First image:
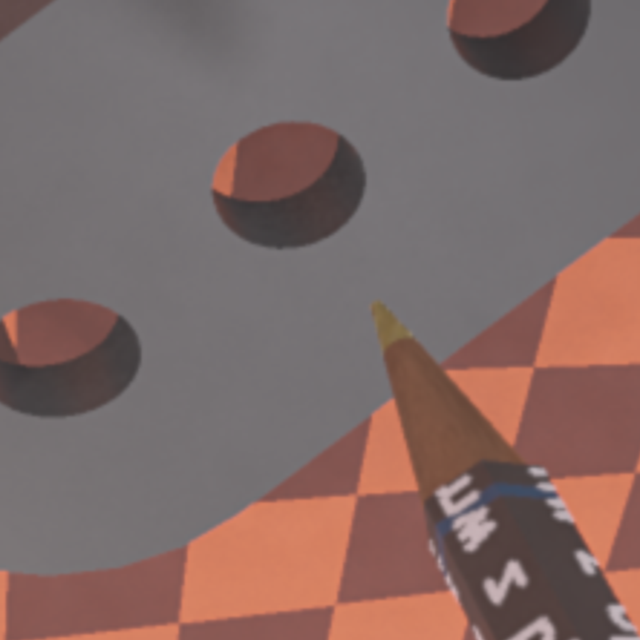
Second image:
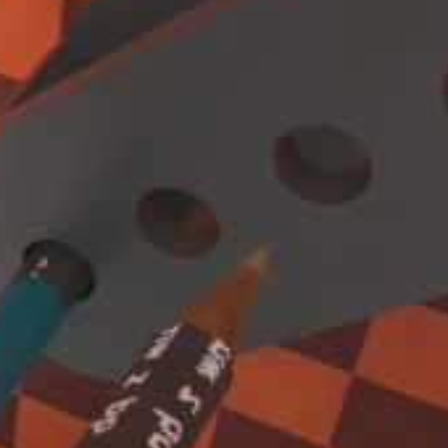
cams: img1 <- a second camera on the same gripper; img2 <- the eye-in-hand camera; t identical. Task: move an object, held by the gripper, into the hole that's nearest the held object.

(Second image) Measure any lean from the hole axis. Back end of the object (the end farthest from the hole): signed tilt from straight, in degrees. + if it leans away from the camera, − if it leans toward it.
-3°
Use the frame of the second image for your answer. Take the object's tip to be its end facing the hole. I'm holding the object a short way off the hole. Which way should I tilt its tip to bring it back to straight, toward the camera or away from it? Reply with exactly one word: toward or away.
toward
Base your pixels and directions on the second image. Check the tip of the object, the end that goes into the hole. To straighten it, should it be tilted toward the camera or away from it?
Toward the camera
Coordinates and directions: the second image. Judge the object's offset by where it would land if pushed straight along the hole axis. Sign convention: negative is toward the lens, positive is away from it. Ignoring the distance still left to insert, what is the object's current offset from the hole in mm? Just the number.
1.0
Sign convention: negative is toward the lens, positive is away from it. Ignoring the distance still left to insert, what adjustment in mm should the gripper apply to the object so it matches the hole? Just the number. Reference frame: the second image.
-1.0
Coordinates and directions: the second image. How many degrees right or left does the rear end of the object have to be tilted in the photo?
2° right.
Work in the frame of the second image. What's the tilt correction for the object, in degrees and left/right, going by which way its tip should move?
2° left
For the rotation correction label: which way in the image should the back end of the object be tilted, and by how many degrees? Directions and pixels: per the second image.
Right, 2°
